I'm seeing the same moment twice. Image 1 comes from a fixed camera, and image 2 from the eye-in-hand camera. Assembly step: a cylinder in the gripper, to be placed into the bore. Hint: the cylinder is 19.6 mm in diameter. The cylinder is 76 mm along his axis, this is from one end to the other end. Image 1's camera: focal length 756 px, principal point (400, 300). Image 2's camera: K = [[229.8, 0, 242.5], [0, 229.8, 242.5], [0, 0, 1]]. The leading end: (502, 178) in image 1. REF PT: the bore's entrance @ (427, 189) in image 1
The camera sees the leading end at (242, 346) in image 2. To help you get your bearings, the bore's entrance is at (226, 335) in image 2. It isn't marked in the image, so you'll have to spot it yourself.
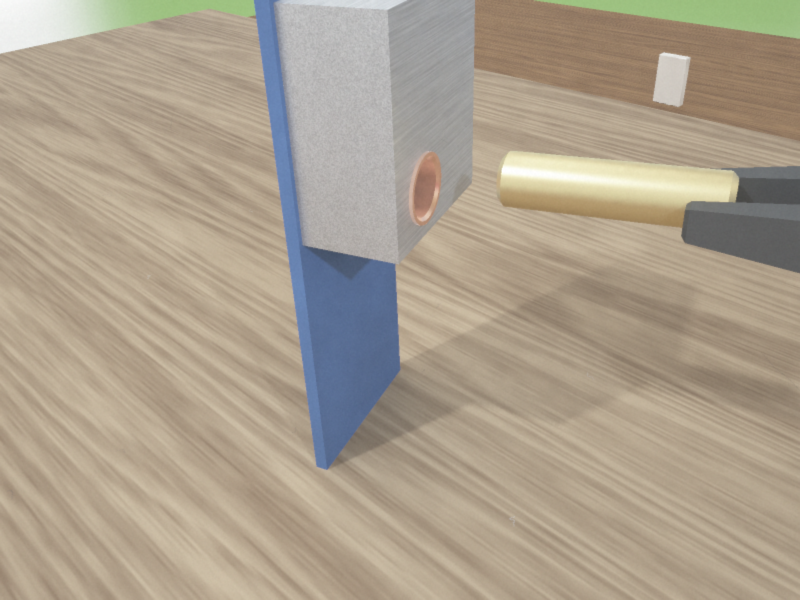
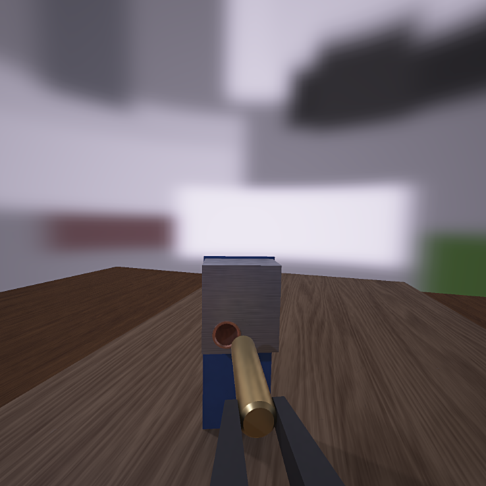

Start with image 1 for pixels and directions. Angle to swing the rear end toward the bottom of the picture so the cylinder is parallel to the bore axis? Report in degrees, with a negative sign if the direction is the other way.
+2

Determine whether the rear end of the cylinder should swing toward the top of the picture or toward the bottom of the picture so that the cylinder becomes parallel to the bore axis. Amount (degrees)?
Down, 2°

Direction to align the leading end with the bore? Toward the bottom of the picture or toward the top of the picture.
Down

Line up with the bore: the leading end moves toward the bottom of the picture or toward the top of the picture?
Down

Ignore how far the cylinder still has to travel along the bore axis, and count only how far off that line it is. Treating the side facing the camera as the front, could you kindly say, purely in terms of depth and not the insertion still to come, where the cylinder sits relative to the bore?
Behind it

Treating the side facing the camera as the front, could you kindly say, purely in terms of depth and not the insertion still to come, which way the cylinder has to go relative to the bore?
Toward the front
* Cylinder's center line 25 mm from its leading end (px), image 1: (573, 185)
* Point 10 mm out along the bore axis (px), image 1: (453, 193)
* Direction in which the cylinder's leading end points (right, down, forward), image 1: [-0.92, -0.16, 0.37]
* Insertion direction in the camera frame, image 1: [-0.91, -0.20, 0.37]
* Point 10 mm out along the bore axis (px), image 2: (226, 340)
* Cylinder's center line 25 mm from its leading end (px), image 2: (246, 363)
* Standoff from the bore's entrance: 2.35 cm
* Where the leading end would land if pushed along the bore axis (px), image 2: (240, 332)
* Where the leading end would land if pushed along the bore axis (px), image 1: (441, 169)

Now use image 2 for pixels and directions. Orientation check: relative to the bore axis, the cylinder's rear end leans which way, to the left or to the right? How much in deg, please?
Right, 2°

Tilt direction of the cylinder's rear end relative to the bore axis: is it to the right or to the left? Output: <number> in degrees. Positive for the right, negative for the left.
+2
